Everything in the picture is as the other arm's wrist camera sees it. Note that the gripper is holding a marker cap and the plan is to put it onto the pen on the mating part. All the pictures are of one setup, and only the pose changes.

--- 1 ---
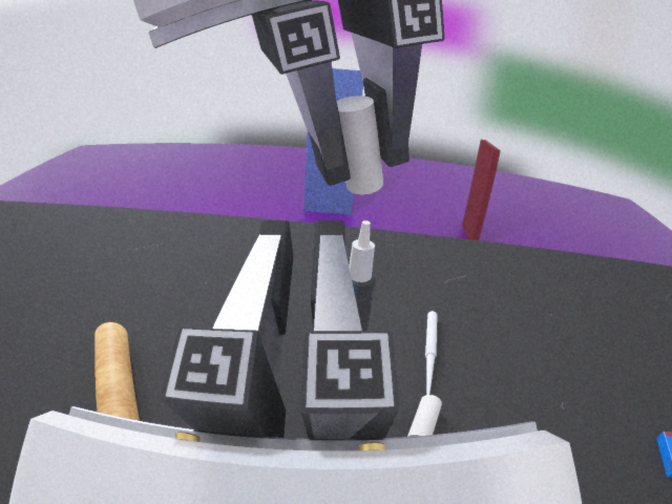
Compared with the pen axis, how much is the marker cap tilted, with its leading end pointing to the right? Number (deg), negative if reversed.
+12

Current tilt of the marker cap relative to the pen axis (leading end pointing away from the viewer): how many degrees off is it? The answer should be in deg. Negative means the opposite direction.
+16

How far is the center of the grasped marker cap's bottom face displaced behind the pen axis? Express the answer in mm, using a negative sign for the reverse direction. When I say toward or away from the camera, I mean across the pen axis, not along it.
+5
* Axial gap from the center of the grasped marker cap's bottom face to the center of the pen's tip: 15 mm

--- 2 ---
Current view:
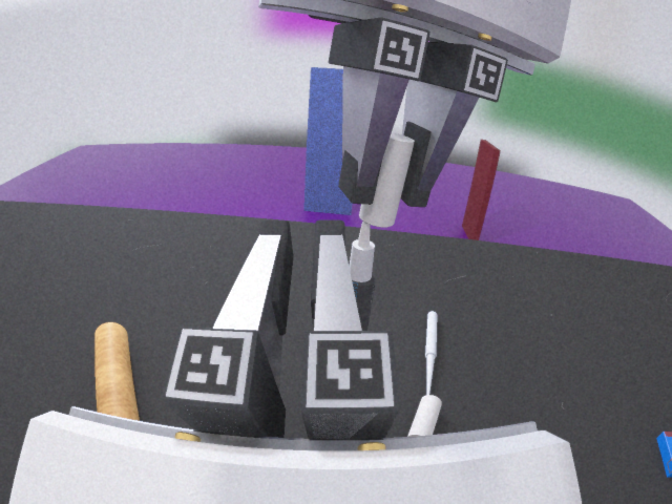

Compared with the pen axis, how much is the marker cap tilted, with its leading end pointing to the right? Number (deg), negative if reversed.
-5

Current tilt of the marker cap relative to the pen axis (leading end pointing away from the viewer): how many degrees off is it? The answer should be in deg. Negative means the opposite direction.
-1

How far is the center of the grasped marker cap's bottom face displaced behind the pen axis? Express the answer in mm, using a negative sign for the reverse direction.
+3
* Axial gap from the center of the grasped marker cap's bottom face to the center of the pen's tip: 1 mm

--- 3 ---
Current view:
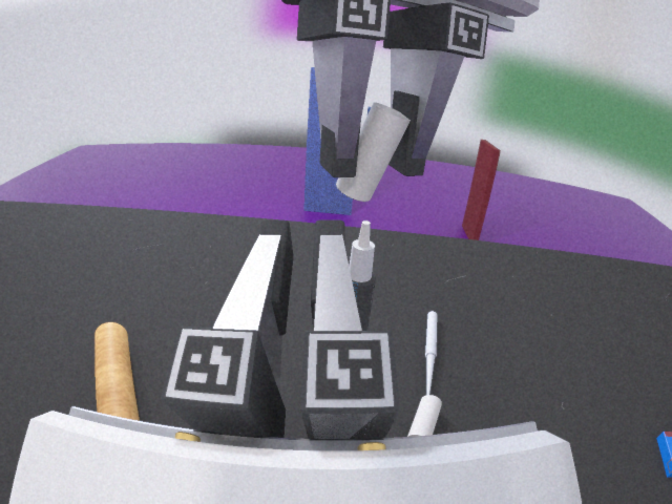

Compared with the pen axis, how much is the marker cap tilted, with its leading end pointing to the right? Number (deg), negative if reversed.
-19

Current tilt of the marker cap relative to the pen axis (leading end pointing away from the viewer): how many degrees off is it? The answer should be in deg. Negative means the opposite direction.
+3

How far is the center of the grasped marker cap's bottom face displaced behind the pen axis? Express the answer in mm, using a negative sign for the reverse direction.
+1
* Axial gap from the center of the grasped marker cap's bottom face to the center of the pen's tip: 13 mm

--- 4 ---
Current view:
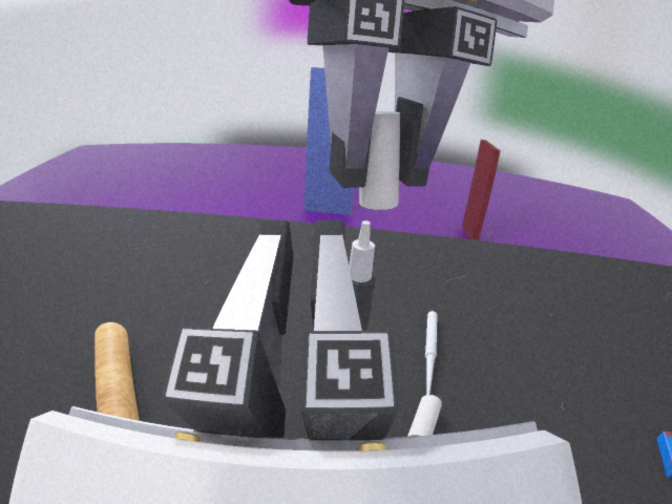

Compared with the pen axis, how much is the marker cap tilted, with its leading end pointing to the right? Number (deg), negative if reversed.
+6

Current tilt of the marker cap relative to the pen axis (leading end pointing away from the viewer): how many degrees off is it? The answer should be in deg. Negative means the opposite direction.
-3

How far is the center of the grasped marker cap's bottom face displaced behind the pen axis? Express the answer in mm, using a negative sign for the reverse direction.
-3
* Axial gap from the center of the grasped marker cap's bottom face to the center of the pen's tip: 10 mm

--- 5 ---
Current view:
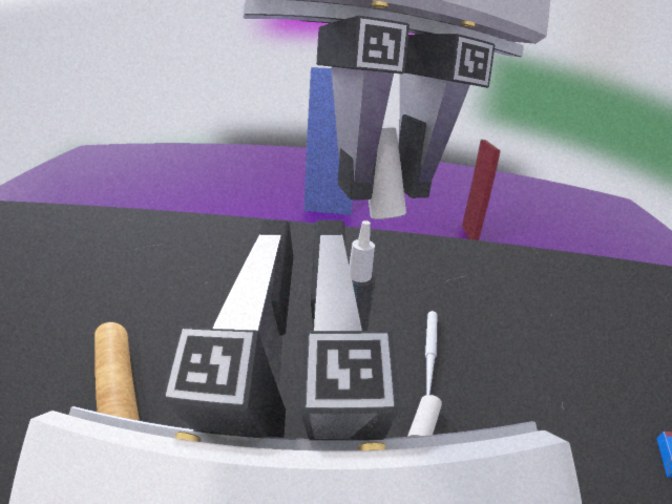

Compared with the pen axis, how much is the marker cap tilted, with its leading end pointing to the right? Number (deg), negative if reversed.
+14

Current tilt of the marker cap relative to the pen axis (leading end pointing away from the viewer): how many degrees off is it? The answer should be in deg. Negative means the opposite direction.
-15

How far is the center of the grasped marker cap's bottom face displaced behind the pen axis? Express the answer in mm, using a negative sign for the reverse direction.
+4
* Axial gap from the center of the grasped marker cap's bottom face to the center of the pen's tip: 3 mm

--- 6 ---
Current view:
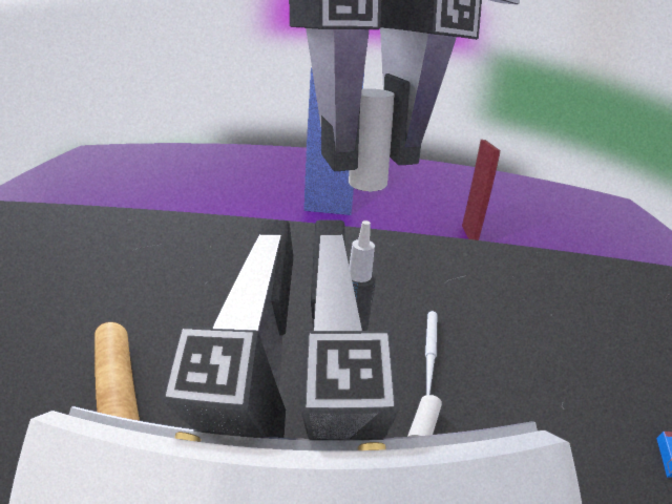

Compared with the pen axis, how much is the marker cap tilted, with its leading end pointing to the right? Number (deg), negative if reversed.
+3

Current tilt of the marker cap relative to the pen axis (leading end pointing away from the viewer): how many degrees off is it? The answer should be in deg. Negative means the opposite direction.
+7

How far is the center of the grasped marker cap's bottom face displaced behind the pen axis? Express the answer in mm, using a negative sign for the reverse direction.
-1
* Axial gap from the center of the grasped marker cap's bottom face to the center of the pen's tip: 18 mm

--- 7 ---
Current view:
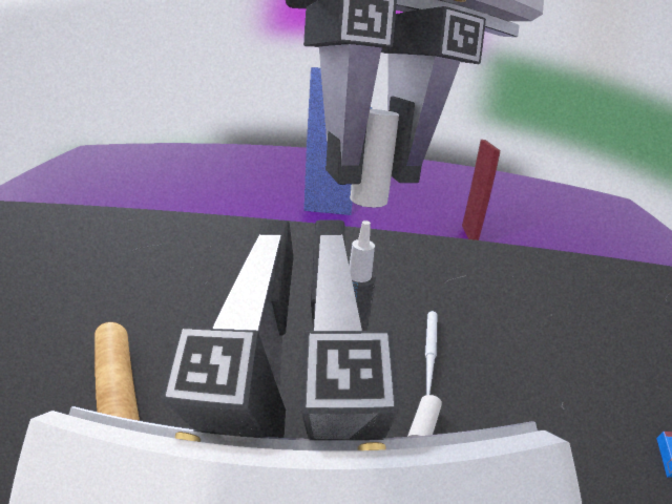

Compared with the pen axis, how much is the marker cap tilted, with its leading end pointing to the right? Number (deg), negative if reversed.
0

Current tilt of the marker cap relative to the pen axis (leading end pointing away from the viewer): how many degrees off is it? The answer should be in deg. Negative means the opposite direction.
0

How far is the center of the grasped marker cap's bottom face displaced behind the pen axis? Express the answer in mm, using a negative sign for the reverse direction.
0
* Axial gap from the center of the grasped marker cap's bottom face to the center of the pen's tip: 10 mm

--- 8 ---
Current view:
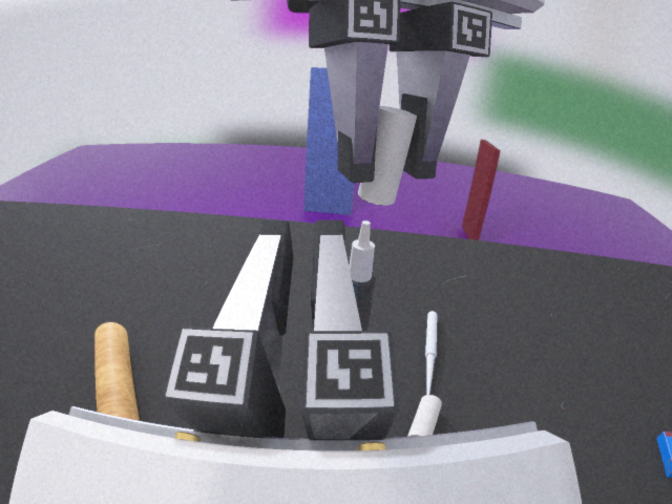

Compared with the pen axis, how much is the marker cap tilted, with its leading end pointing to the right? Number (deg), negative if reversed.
-6

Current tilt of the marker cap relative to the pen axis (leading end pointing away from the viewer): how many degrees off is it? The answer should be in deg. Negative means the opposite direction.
+1

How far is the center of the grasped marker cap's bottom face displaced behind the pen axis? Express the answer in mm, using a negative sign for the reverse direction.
+1
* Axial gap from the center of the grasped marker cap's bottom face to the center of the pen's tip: 12 mm
